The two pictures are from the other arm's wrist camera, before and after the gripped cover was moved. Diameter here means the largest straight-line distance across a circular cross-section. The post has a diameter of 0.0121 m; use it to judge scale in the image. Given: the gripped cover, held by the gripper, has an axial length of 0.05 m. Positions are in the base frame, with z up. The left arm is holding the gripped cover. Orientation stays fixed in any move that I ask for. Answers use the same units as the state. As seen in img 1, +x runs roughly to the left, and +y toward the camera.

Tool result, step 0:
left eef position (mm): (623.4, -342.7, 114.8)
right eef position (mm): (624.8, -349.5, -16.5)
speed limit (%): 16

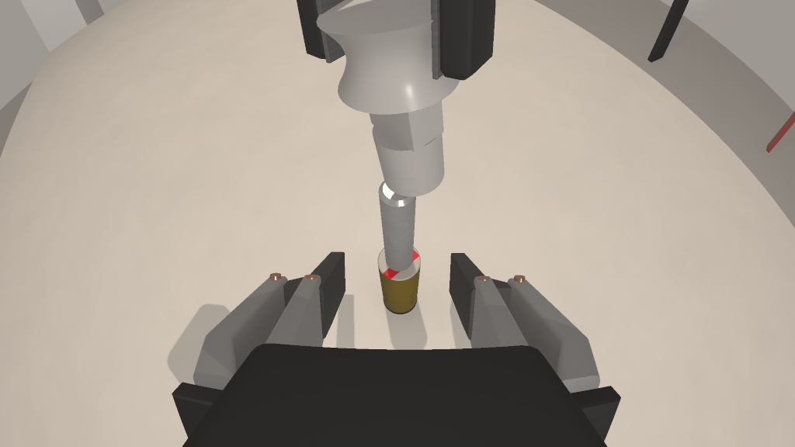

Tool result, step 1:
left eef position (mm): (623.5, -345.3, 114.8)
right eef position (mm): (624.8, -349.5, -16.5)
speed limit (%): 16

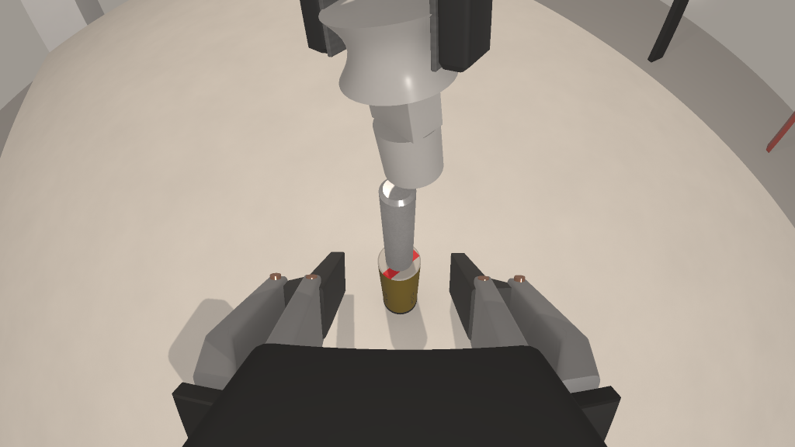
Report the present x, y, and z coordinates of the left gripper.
(623.5, -345.3, 114.8)
